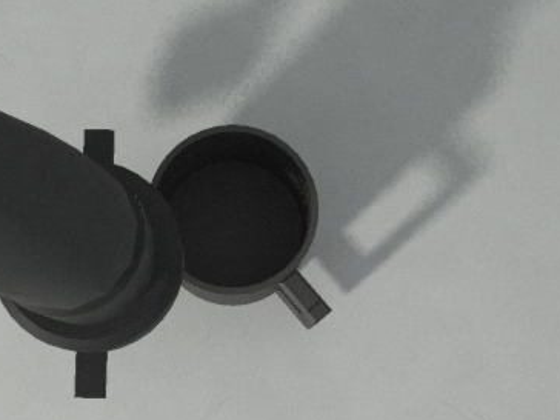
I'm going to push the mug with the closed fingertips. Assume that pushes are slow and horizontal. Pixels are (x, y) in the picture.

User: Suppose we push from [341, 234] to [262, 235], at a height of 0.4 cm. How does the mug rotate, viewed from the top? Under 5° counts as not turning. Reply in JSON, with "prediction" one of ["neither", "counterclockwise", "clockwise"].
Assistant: {"prediction": "neither"}
